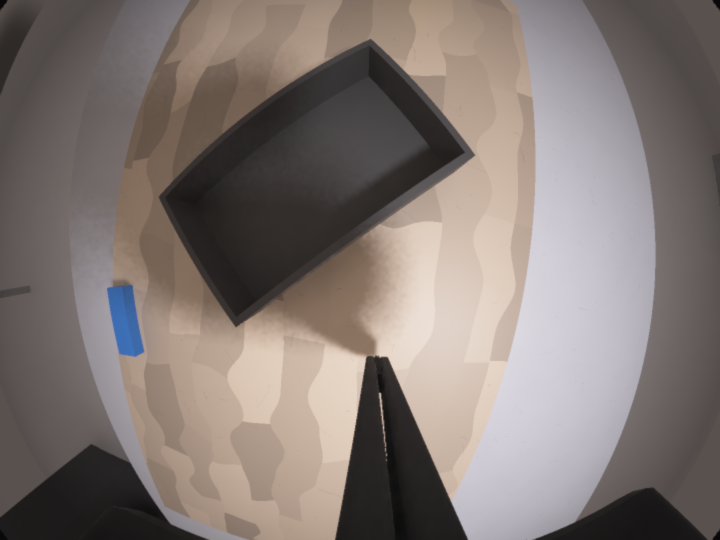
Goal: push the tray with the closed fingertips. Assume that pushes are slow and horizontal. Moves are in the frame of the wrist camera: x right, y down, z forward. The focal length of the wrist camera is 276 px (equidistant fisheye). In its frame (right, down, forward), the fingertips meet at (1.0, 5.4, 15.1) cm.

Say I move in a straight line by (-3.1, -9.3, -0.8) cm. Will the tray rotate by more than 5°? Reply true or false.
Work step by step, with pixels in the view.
The push goes from (376, 363) to (319, 196).
In the view, it goes mostly up.
The center of mass is at (308, 177).
The push's line passes through the center of mass.
Pushing up, through the center of mass, slides it with almost no turn.
Answer: false

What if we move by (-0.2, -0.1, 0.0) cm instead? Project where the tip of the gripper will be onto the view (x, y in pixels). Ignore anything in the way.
(372, 362)

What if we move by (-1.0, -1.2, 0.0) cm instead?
(360, 344)

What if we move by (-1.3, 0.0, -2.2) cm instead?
(352, 377)
